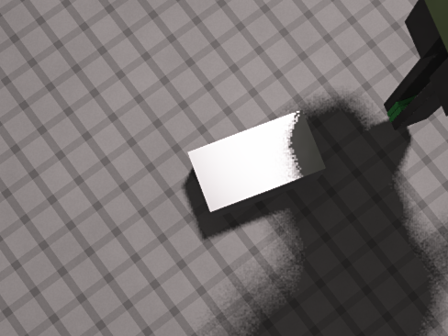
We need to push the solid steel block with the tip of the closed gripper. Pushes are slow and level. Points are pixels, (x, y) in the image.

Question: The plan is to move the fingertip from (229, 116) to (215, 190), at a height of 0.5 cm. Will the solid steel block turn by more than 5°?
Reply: Yes
